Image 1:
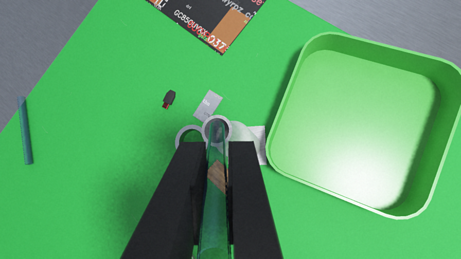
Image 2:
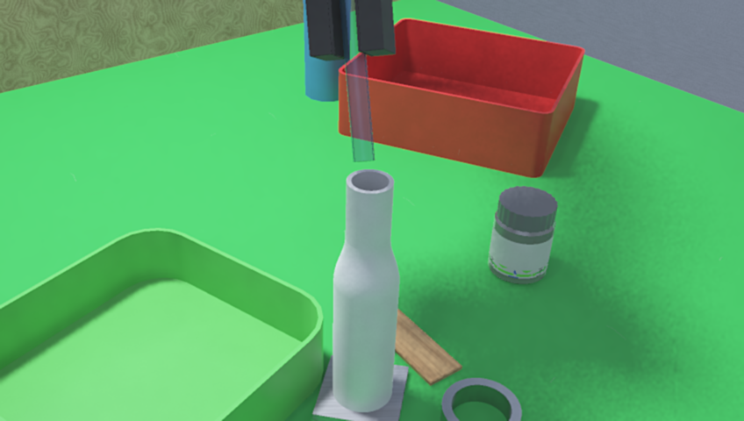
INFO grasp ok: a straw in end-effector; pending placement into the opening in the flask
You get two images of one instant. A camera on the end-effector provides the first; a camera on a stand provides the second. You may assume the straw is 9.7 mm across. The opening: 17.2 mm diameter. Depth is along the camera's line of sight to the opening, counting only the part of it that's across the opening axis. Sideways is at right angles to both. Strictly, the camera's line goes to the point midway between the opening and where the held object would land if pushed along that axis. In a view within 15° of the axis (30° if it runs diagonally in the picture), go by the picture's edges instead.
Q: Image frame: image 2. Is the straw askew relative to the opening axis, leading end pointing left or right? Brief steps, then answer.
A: Leading end at [364, 161]
50 mm back along its center line: [354, 48]
If it were straight, that would be at [367, 53]
The difference has a component of 14.0 px left
At about 2.36 px/mm, that's 14.0 / 2.36 = 5.9 mm
Its back end leans asin(5.9 / 50) = 7° that way, so its leading end points right
Final answer: Right
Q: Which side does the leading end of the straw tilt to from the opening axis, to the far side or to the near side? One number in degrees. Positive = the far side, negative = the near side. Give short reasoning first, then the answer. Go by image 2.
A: If it were straight, the straw would be seen about 61° from end-on
It's seen about 93° from end-on
Its back end leans 93 - 61 = 32° to the far side, so its leading end points to the near side
Final answer: -32
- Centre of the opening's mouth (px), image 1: [216, 130]
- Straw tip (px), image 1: [217, 127]
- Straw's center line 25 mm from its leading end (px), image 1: [216, 144]
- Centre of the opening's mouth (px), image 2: [370, 181]
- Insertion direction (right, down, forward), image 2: [-0.03, 0.84, 0.54]
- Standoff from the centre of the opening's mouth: 9.9 mm
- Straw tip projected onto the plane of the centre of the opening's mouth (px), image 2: [363, 180]
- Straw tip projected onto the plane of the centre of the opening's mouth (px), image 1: [220, 129]
